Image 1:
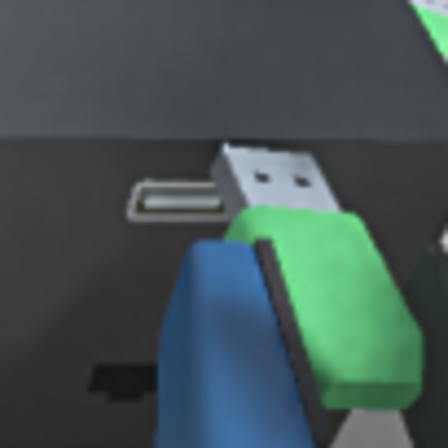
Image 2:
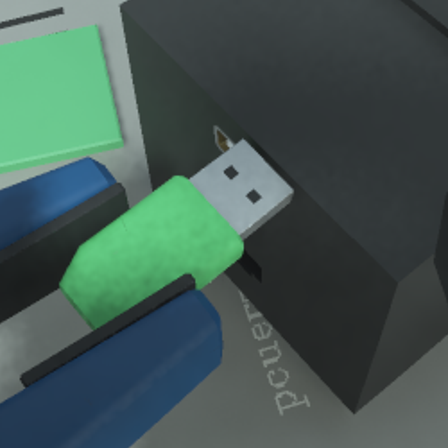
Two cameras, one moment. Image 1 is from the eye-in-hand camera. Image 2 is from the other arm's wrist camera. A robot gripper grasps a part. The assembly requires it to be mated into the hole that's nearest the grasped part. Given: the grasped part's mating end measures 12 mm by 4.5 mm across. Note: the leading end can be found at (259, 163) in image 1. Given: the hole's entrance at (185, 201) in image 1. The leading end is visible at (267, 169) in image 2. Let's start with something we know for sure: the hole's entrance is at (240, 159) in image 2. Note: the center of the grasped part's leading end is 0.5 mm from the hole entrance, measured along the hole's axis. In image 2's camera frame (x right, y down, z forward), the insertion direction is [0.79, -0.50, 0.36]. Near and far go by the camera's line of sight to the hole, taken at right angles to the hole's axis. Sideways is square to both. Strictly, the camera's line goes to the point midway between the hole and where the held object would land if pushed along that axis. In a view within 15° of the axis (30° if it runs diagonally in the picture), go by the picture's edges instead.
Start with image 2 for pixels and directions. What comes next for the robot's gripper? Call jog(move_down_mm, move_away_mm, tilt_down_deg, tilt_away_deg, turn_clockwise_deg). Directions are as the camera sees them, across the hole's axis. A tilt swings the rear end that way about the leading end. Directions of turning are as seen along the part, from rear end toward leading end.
jog(-3.9, 9.4, -3, 2, -9)
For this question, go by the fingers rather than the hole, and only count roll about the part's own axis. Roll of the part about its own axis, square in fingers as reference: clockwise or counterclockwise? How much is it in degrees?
clockwise, 9 deg
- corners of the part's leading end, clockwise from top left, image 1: (222, 145), (311, 154), (295, 181), (207, 173)
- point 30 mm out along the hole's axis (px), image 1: (240, 380)
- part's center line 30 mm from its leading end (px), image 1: (345, 343)
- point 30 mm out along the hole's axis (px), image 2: (93, 258)
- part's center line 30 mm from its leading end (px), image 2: (119, 284)
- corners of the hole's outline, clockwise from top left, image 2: (217, 128), (263, 175), (263, 191), (218, 144)
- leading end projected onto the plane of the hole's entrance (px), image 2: (270, 167)
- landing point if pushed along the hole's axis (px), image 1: (258, 161)
